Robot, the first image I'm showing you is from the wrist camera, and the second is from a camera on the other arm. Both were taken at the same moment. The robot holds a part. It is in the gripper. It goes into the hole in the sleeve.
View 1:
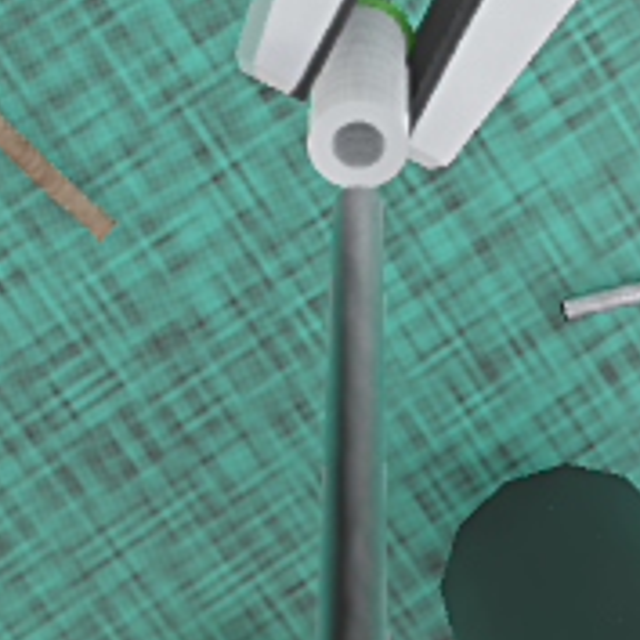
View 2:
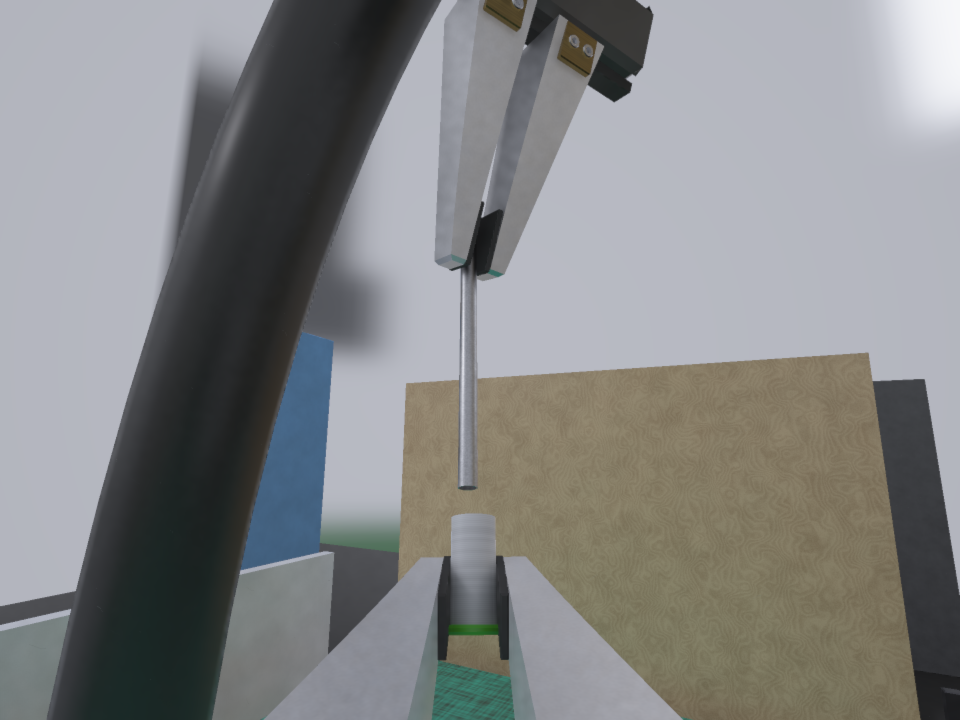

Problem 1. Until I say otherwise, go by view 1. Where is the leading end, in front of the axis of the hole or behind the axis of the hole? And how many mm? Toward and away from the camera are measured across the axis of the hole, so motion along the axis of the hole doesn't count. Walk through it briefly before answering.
View 1: leading end at [357, 207], hole at [358, 145]
View 2: leading end at [467, 488], hole at [473, 517]
Let g be the gap along the axis, d the offset away from view 1's camera, and s the offset to the right in view 1
s ≈ 0.1 mm
In view 1 it looks 8.5 mm out along the axis: 0.5 g + 0.87 d = 8.5
In view 2 it looks 9.8 mm out along the axis: 0.98 g - 0.16 d + 0.09 s = 9.8
Solving: g = 10.6 mm, d = 3.7 mm
So: Behind, 3.7 mm
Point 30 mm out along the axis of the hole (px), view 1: [356, 264]
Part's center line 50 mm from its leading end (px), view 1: [354, 445]
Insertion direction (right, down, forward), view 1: [-0.01, -0.41, 0.91]
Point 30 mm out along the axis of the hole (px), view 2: [473, 431]
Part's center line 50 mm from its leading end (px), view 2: [468, 360]
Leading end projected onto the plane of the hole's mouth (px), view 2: [467, 519]
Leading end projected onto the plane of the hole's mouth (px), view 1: [358, 167]
